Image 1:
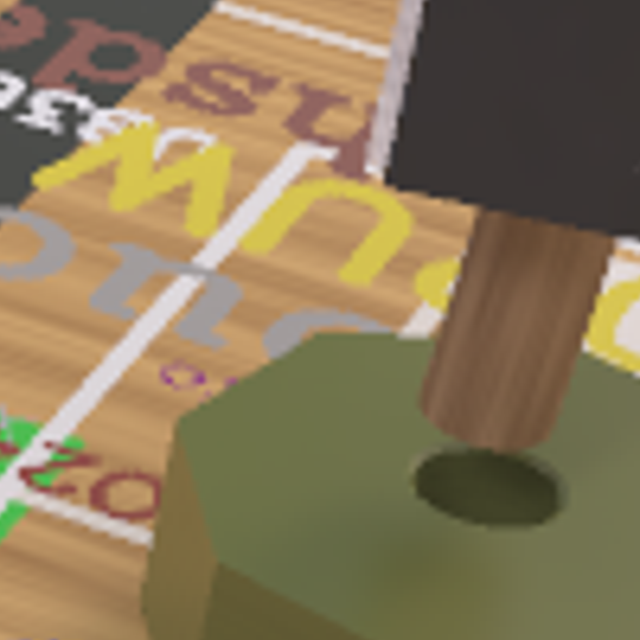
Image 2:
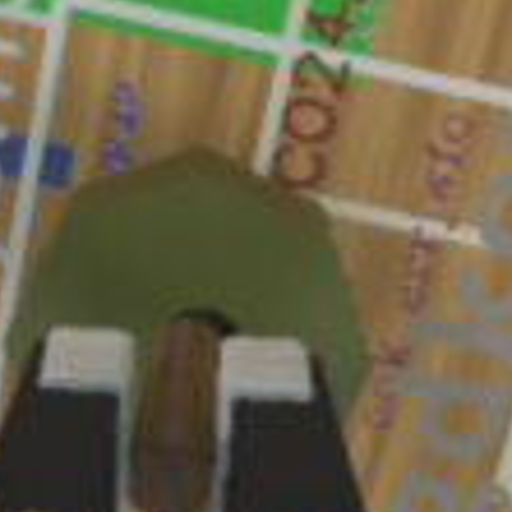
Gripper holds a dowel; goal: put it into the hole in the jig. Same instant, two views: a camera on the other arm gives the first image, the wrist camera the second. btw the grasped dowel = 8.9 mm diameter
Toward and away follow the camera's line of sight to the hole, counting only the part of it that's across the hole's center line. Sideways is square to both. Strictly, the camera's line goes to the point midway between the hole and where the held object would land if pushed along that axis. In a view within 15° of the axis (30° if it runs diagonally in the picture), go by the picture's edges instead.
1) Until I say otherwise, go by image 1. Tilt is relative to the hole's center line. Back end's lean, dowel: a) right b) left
a

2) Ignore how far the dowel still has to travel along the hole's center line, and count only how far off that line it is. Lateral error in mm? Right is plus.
-1.3 mm

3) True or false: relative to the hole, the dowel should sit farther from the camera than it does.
True

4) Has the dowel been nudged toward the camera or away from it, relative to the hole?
Toward it

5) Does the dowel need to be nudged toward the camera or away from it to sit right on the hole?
Away from it
